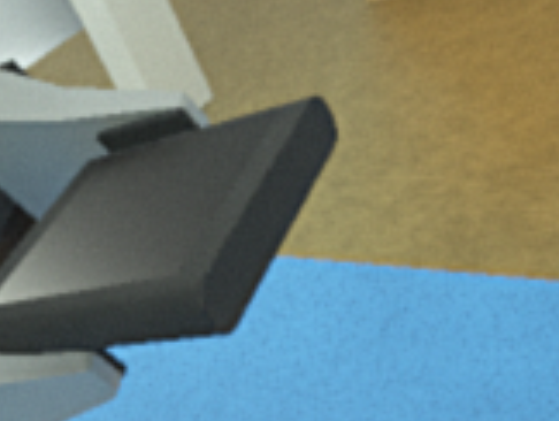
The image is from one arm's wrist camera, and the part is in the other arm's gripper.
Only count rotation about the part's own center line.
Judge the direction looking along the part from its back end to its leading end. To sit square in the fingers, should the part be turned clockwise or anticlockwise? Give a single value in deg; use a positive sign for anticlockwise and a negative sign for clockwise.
-15
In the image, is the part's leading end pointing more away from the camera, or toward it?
Toward
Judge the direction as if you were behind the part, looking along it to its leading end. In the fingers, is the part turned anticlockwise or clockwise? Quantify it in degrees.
15 deg anticlockwise
